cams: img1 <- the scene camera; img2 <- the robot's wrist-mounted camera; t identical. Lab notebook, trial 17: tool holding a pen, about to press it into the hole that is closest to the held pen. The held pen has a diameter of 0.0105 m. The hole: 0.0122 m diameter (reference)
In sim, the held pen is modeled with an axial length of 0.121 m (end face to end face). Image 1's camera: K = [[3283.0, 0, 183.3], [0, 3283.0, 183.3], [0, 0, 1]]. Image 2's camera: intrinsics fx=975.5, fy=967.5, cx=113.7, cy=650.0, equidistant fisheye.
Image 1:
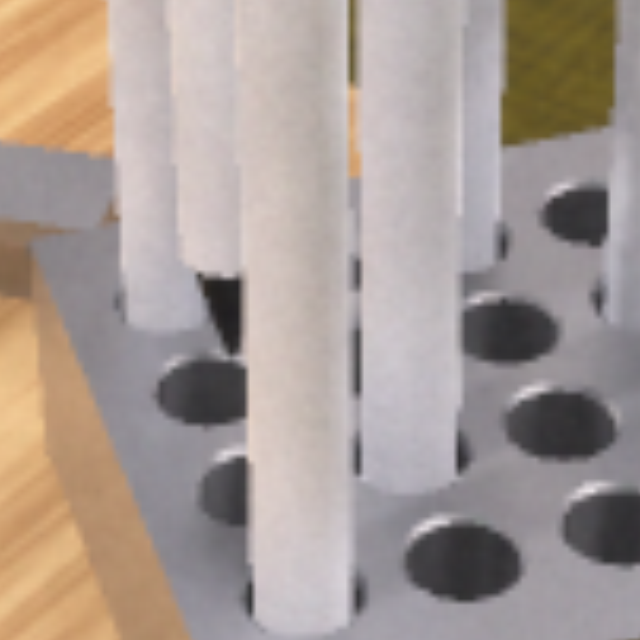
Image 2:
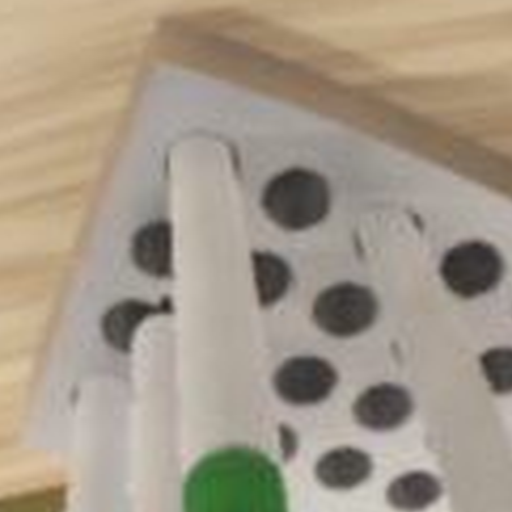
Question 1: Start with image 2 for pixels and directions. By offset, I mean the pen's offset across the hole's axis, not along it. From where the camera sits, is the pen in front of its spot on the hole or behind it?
behind
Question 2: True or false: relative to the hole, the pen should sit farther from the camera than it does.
False
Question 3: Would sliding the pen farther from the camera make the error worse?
Yes
